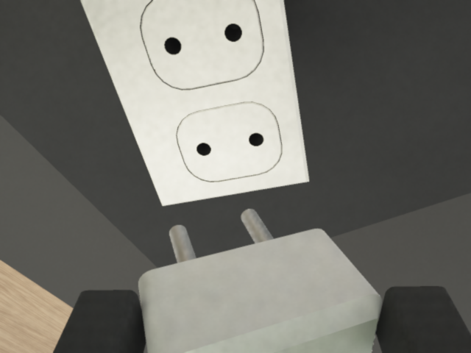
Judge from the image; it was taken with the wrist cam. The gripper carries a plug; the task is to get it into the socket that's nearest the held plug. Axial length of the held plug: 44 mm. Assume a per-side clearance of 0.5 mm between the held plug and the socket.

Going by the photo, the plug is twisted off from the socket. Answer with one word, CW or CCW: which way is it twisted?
CW
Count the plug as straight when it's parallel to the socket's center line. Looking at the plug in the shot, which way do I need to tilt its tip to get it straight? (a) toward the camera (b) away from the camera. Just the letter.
a
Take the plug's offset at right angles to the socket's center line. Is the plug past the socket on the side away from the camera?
Yes
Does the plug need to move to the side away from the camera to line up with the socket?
No
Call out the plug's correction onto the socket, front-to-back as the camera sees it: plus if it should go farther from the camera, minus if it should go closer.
-0.9 mm
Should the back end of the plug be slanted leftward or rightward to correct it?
It should be slanted leftward.
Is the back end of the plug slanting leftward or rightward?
It slants rightward.
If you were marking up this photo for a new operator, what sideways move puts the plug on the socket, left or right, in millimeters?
Right, 2.4 mm
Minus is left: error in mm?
-2.4 mm
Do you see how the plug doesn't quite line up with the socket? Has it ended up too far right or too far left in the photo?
It's ended up too far left.
